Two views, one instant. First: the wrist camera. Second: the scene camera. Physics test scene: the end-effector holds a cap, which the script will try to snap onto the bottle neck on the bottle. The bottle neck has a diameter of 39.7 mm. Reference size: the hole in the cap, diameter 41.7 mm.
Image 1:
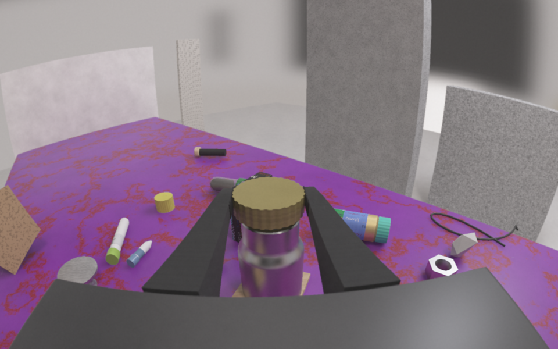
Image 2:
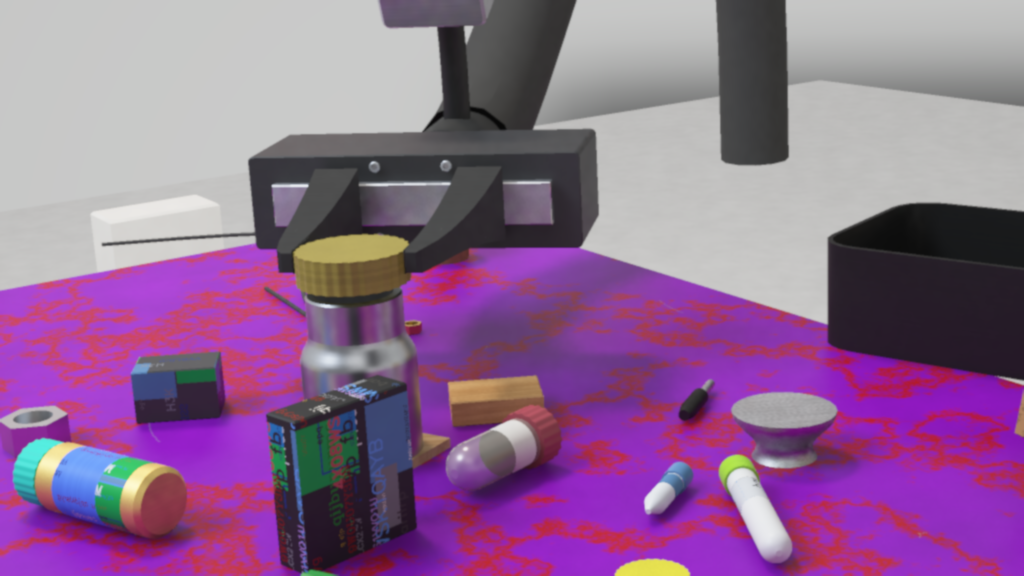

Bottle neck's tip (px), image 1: [270, 216]
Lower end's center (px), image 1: [268, 209]
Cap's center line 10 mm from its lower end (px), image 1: [268, 196]
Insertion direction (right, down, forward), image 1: [0.01, 0.92, 0.39]
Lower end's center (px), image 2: [354, 281]
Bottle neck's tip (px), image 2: [353, 292]
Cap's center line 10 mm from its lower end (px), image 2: [352, 257]
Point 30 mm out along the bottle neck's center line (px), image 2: [347, 220]
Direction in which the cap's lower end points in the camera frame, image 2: [0.05, 0.96, 0.27]
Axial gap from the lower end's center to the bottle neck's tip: 4.8 mm
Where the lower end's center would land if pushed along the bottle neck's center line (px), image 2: [355, 292]
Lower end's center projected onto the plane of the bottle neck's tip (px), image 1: [269, 216]
